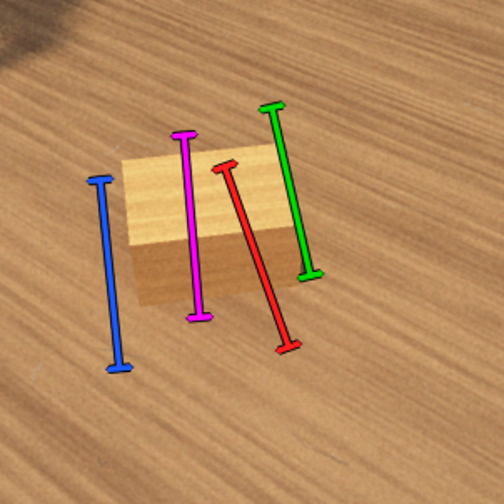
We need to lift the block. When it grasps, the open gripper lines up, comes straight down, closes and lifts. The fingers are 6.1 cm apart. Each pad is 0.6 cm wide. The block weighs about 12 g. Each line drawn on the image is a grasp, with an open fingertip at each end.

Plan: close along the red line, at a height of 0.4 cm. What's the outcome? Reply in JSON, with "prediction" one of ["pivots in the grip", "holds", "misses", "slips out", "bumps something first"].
{"prediction": "holds"}
